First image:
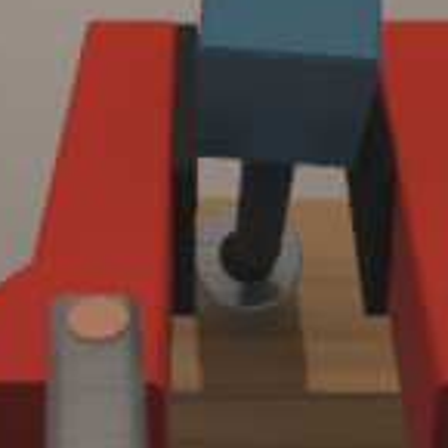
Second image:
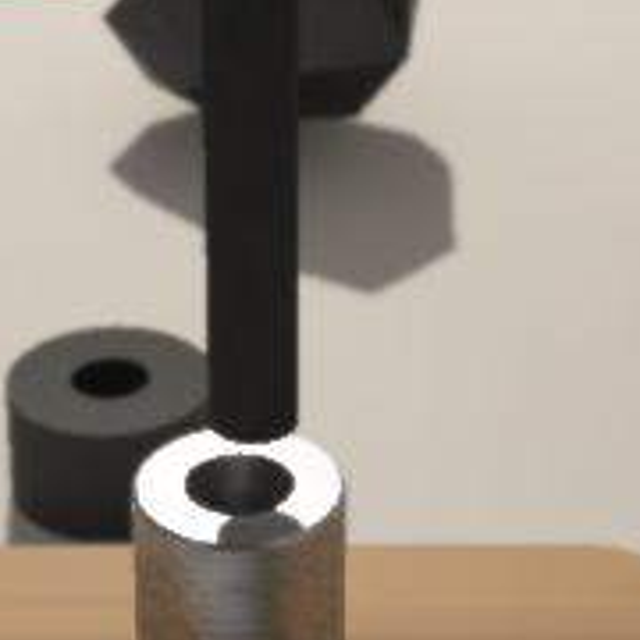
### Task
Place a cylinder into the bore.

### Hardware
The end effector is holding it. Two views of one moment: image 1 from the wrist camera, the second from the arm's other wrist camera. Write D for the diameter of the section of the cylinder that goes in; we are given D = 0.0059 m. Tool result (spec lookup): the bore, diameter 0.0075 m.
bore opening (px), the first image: [247, 255]
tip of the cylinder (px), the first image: [257, 247]
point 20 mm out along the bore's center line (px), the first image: [254, 200]
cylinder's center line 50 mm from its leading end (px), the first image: [279, 81]
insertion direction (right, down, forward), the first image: [-0.01, 0.52, 0.85]
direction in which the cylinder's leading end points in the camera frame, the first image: [-0.01, 0.52, 0.85]
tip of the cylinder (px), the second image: [253, 420]
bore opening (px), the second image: [238, 483]
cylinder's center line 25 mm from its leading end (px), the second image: [250, 65]
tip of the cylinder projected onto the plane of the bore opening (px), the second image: [254, 489]
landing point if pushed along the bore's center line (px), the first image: [255, 260]
